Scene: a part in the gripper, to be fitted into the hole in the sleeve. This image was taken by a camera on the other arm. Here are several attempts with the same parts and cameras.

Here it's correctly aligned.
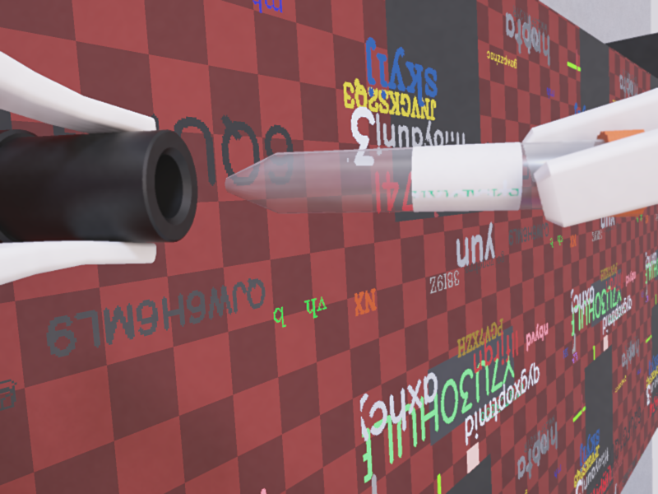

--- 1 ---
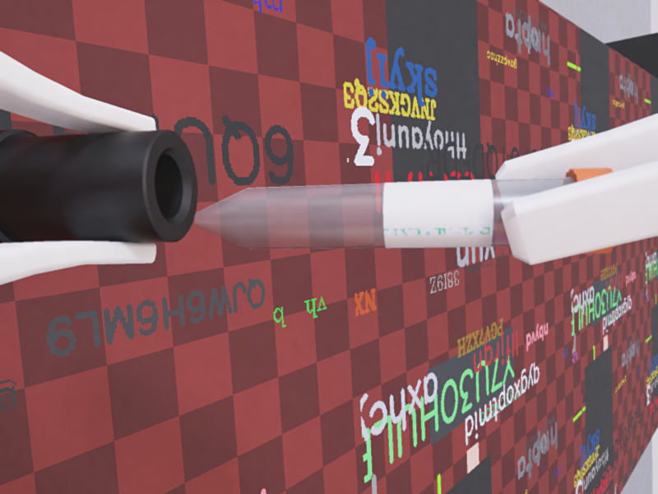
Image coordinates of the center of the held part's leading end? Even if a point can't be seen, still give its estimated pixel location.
(197, 219)

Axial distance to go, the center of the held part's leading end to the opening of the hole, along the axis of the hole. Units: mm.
6 mm

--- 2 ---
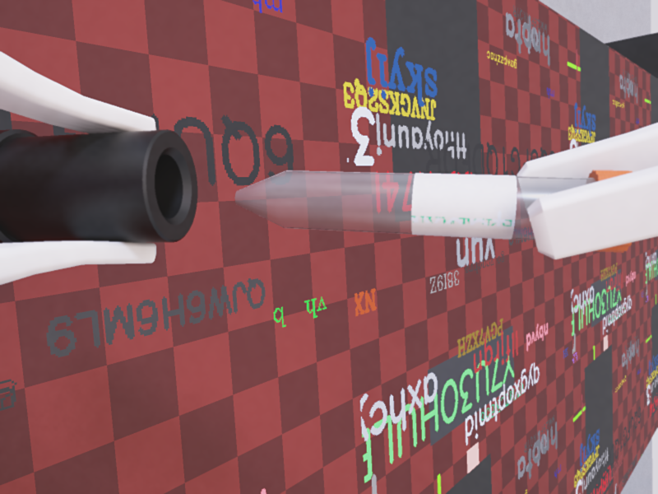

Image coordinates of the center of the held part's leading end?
(237, 197)

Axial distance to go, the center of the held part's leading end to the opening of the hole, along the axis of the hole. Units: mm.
10 mm

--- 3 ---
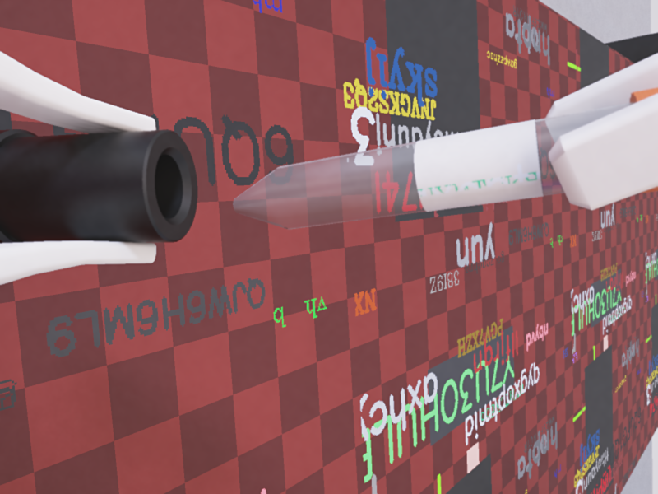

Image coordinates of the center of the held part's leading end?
(237, 205)

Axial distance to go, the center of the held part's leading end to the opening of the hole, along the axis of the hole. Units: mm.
13 mm

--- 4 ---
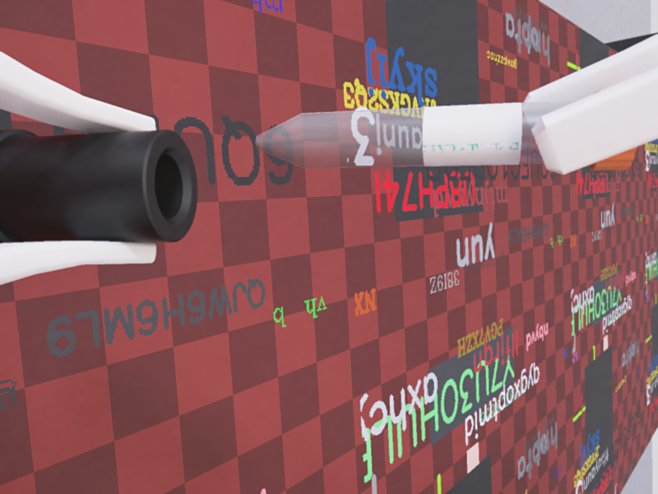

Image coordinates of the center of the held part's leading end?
(258, 142)

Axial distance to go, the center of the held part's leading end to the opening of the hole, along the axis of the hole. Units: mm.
12 mm

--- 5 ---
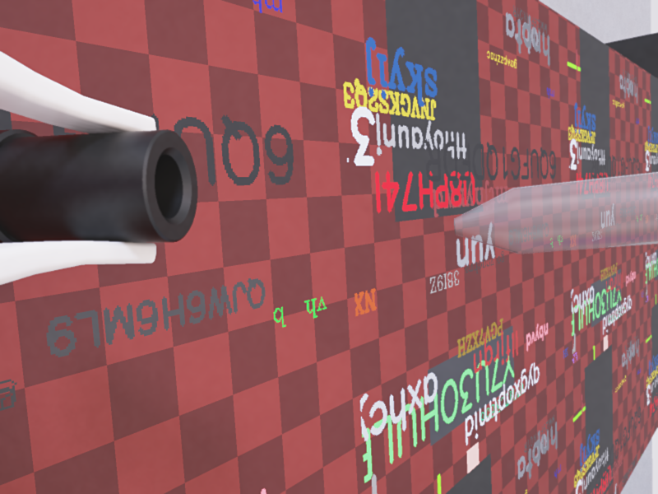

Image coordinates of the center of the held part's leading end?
(454, 226)

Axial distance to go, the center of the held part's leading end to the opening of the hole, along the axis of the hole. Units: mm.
49 mm

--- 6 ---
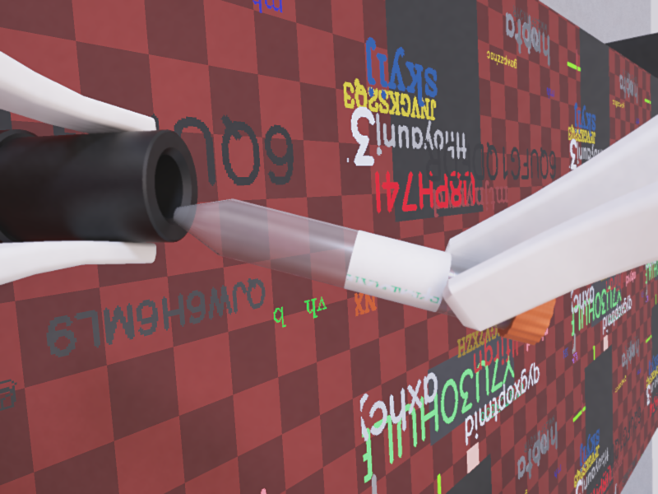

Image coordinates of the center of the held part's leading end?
(176, 214)

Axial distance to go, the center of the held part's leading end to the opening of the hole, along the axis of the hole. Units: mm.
1 mm

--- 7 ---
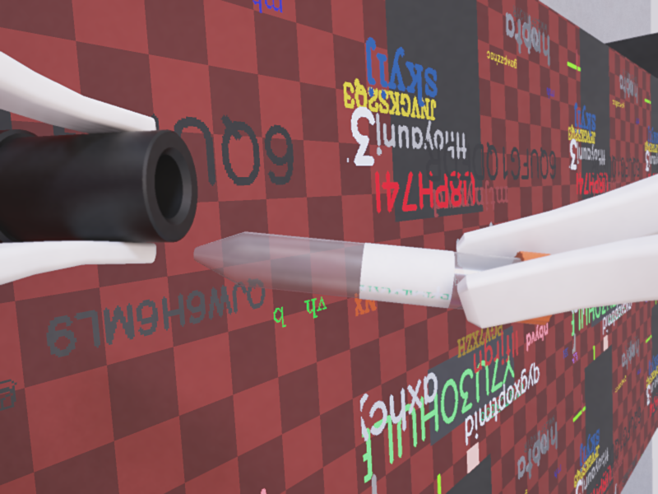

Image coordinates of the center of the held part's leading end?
(195, 253)

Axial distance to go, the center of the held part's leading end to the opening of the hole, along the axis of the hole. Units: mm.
0 mm
